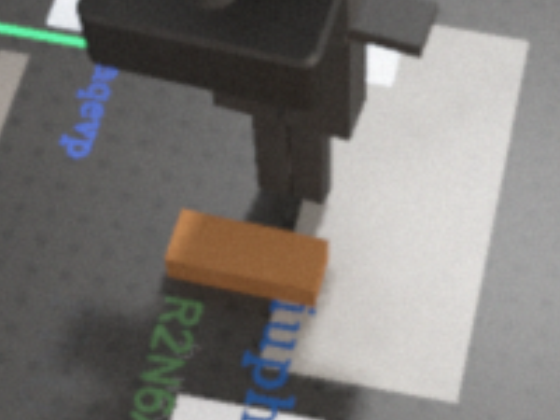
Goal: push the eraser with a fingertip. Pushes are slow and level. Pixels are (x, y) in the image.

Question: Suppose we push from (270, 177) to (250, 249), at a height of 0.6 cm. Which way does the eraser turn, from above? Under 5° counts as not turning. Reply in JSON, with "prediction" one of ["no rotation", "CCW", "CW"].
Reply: {"prediction": "no rotation"}
